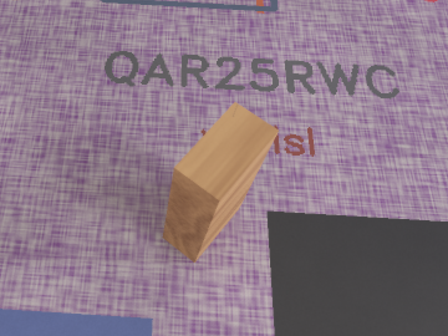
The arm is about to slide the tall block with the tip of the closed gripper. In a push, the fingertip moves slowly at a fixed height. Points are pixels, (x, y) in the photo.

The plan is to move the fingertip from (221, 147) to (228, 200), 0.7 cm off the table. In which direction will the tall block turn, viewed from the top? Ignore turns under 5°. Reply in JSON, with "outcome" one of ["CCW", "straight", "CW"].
{"outcome": "CW"}
